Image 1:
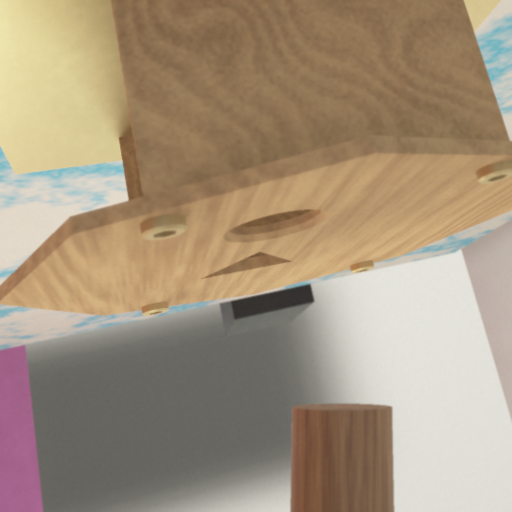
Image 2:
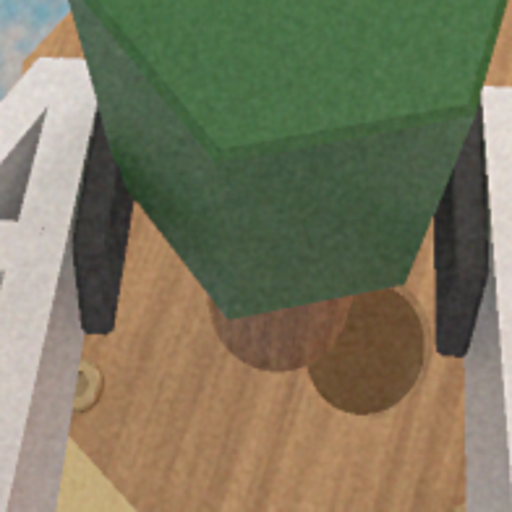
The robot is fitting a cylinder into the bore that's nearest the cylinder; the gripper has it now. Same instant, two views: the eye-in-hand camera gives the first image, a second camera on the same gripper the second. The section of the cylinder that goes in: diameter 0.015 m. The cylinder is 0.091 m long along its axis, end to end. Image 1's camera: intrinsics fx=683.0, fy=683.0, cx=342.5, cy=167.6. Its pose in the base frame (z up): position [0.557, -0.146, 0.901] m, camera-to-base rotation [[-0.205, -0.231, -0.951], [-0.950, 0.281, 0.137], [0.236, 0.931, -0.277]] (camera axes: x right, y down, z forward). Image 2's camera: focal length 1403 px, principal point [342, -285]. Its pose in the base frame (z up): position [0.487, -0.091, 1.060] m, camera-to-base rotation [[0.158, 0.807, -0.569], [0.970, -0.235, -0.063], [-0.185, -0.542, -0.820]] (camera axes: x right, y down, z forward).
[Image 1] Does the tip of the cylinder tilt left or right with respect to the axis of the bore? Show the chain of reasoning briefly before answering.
Tip at [342, 406]
10 mm back along its center line: [342, 478]
If it were straight, that would be at [358, 477]
The difference has a component of 16.2 px left
At about 6.87 px/mm, that's 16.2 / 6.87 = 2.4 mm
Its tail end leans asin(2.4 / 10) = 14° that way, so its tip points right
Answer: Right
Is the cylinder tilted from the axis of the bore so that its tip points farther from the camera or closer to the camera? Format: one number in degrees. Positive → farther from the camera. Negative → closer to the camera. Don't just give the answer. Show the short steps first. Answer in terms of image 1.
If it were straight, the cylinder would be seen about 93° from end-on
It's seen about 94° from end-on
Its tail end leans 94 - 93 = 1° farther from the camera, so its tip points closer to the camera
Answer: -1
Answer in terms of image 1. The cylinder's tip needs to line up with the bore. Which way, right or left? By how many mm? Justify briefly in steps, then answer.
Tip at [342, 406], bore at [276, 226]
Gap along the axis ≈ 29.2 mm
Pushed straight in, it lands at [299, 221]
Its miss has a component of 23.7 px right
Scale that way ≈ 6.21 px/mm
Offset = 23.7 / 6.21 = 3.8 mm
Answer: Left, 3.8 mm
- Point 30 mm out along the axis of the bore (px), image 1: [318, 418]
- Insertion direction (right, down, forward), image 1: [-0.24, -0.93, 0.28]
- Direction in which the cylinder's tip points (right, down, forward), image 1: [0.00, -0.96, 0.27]
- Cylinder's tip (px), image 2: [279, 295]
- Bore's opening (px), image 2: [362, 345]
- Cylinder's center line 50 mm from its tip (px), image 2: [289, 157]
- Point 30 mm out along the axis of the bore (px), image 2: [312, 295]
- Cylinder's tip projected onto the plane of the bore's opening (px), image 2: [331, 343]
